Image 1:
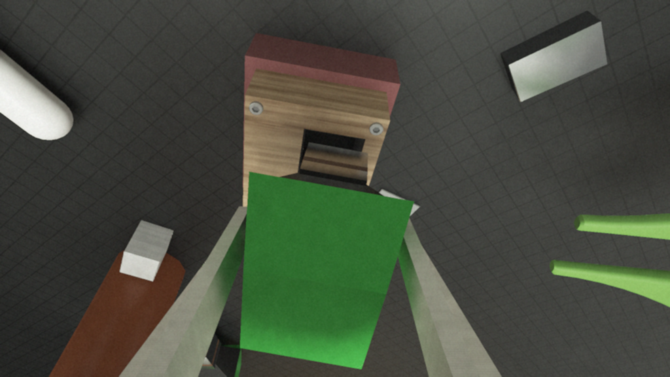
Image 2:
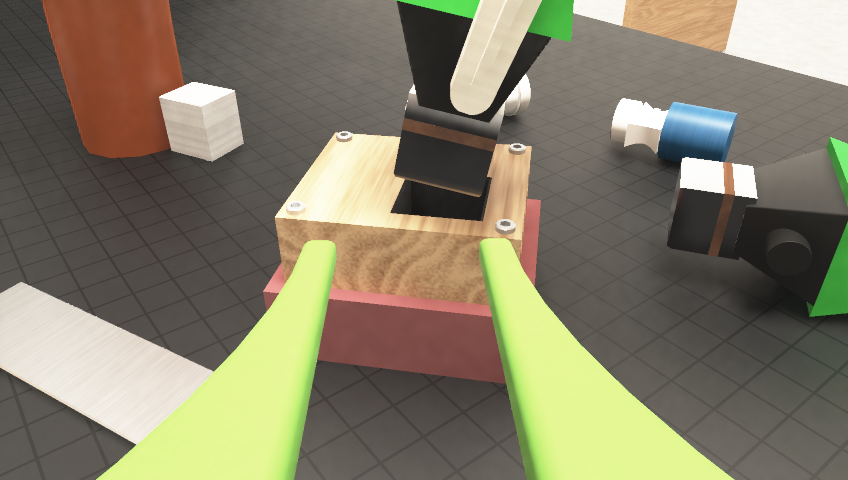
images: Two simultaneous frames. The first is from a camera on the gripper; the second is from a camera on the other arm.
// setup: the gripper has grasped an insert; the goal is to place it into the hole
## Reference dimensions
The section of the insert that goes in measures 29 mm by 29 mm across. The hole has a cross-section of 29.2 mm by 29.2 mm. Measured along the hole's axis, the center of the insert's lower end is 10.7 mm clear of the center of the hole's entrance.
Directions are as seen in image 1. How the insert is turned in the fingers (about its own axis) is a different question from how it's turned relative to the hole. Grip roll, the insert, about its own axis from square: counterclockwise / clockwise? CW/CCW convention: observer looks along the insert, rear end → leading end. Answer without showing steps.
Clockwise
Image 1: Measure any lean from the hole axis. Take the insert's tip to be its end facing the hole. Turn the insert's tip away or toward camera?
toward
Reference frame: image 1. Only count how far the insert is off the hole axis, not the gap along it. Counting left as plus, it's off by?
-2.6 mm
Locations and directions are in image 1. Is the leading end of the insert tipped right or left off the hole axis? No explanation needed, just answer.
Right
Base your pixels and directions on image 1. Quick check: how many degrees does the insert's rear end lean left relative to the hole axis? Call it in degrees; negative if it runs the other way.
3
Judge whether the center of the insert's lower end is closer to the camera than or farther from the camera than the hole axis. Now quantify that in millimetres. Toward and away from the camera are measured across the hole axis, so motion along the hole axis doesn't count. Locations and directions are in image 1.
0.3 mm farther
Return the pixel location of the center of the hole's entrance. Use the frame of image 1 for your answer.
(329, 157)
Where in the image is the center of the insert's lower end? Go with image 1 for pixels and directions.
(334, 172)
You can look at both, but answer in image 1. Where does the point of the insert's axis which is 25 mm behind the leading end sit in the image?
(329, 198)
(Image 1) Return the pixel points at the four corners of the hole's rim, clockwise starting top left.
(305, 130), (363, 140), (351, 182), (299, 174)
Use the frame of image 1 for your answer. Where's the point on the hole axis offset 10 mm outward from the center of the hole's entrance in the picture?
(328, 170)
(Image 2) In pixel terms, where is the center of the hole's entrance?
(443, 194)
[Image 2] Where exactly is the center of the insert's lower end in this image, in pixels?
(442, 170)
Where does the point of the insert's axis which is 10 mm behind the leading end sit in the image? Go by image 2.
(448, 143)
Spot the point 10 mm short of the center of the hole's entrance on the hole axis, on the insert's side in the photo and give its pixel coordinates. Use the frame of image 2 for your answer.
(443, 168)
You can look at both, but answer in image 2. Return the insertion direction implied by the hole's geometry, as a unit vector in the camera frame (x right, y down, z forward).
[0.01, 0.84, 0.55]
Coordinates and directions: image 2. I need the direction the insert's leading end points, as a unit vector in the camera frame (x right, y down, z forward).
[-0.20, 0.85, 0.50]
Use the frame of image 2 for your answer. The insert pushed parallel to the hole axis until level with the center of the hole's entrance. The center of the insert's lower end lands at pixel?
(442, 198)
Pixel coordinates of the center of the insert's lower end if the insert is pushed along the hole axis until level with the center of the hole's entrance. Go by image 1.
(334, 158)
